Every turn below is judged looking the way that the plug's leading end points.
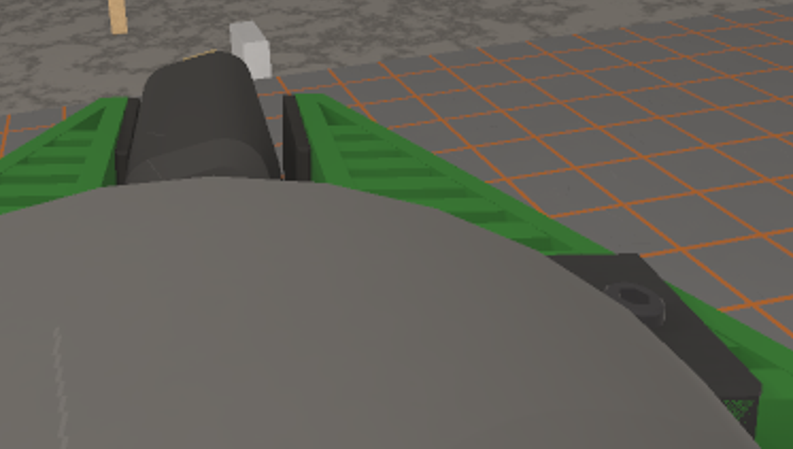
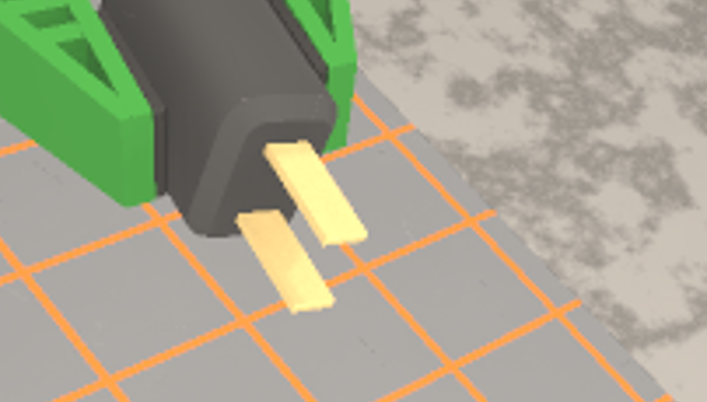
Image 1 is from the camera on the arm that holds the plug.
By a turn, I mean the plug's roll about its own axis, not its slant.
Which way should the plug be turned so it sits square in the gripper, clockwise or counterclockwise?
clockwise

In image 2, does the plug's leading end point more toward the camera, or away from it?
toward
